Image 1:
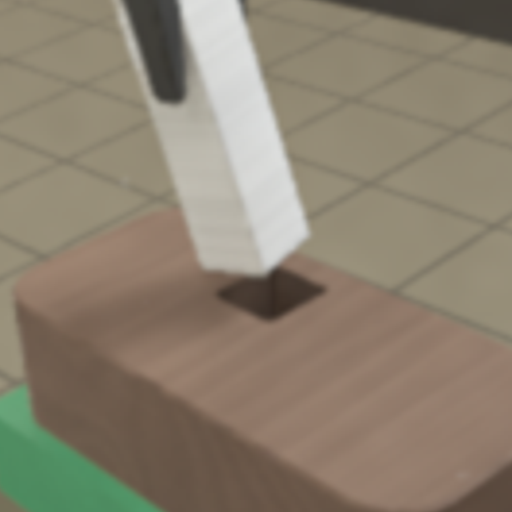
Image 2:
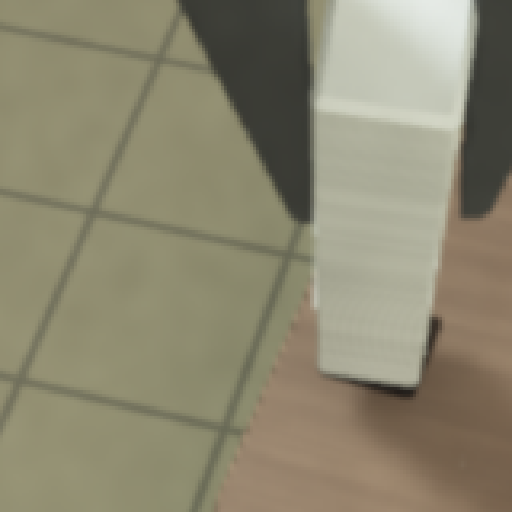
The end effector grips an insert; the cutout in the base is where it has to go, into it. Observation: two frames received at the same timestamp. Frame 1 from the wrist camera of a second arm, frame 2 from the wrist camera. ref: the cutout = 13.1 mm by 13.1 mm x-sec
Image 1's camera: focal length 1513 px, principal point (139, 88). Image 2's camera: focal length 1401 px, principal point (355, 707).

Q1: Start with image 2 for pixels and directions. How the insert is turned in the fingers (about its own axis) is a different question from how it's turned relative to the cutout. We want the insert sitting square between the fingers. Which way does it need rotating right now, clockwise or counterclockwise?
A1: It needs rotating counterclockwise, by 9.7°.
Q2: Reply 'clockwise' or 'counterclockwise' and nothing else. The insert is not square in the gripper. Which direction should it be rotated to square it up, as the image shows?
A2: counterclockwise
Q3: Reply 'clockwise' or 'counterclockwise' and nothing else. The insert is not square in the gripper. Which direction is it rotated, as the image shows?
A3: clockwise
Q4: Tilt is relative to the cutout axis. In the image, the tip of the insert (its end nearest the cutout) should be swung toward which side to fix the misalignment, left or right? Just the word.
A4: right
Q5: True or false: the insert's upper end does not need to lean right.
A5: true
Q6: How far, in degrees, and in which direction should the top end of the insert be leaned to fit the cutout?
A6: 2.4° to the left
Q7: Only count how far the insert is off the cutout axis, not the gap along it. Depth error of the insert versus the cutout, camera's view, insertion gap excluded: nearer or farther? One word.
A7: nearer
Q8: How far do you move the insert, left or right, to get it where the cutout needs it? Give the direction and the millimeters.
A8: 0.7 mm right
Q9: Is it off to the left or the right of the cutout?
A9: left
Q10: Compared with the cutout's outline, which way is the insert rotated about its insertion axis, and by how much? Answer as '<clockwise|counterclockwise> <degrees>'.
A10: counterclockwise 10.4
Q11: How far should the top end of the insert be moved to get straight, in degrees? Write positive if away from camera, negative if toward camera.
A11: +12.1°
